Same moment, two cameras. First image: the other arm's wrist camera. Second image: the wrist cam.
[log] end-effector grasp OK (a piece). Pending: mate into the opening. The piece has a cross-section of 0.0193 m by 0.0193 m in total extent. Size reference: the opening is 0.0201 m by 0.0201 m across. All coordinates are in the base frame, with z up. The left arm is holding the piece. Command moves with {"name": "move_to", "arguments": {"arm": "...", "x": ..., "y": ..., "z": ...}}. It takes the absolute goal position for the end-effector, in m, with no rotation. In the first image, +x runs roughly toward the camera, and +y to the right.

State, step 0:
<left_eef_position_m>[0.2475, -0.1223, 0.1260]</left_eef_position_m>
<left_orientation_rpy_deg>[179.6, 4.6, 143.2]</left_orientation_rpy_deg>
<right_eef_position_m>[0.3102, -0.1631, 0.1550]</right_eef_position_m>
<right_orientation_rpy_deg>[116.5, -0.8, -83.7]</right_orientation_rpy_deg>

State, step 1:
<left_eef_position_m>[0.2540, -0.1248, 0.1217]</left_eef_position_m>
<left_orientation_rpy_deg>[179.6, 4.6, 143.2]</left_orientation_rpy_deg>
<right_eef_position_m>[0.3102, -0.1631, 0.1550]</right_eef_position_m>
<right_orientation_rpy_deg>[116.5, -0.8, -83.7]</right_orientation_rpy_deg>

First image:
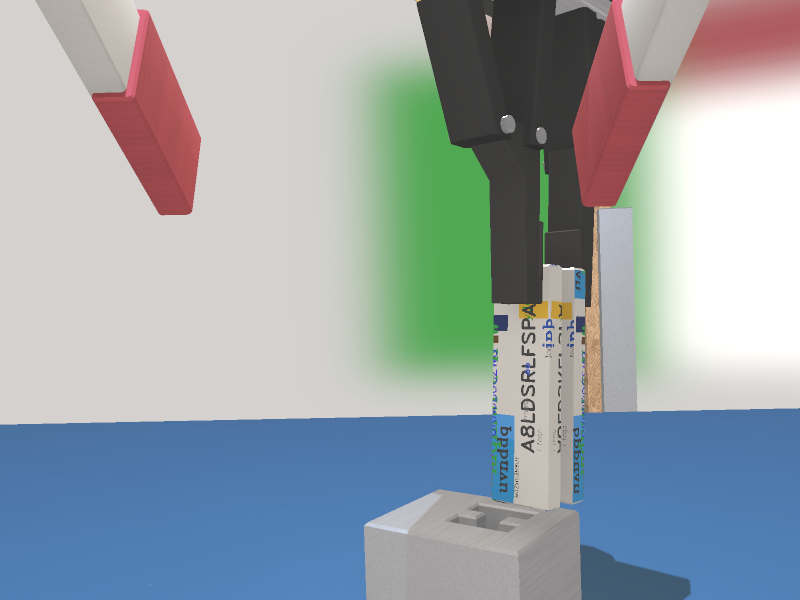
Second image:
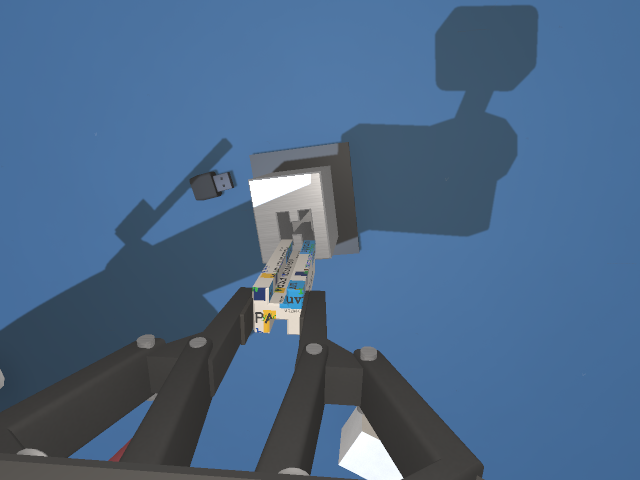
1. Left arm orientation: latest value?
[179.6, 4.6, 143.2]
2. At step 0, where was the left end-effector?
[0.2475, -0.1223, 0.1260]
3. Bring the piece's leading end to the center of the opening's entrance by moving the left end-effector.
{"name": "move_to", "arguments": {"arm": "left", "x": 0.2478, "y": -0.1383, "z": 0.1152}}
